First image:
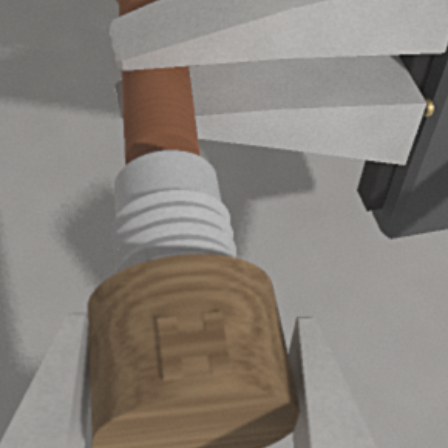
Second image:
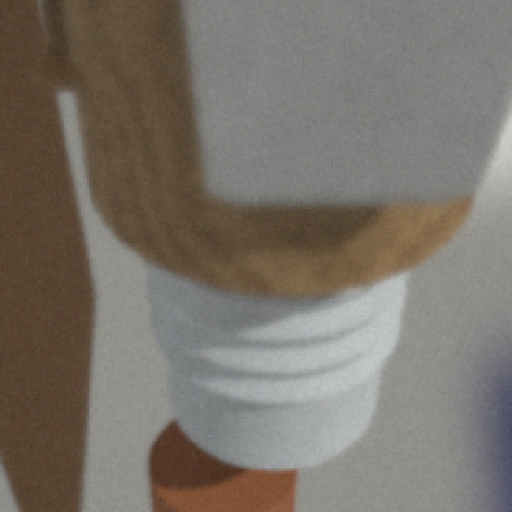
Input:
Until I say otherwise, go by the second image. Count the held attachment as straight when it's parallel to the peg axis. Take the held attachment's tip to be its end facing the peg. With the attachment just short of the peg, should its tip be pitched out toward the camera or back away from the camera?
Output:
Out toward the camera
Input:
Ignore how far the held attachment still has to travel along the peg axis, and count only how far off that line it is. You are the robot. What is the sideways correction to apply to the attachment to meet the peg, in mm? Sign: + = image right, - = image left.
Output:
-5 mm
